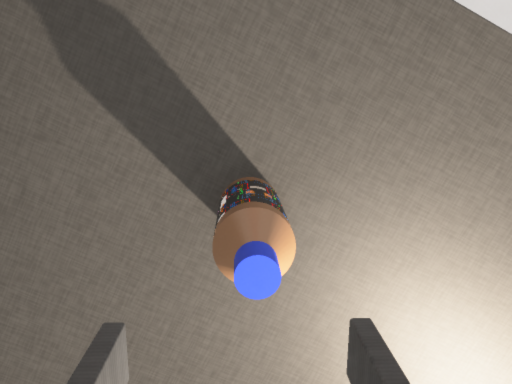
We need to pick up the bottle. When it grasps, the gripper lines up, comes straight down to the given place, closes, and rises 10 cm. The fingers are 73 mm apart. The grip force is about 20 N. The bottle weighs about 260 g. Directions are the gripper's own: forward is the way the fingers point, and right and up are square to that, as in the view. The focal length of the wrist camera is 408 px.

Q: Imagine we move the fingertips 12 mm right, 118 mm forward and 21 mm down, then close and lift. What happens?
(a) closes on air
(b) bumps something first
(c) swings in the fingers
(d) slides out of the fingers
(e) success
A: e
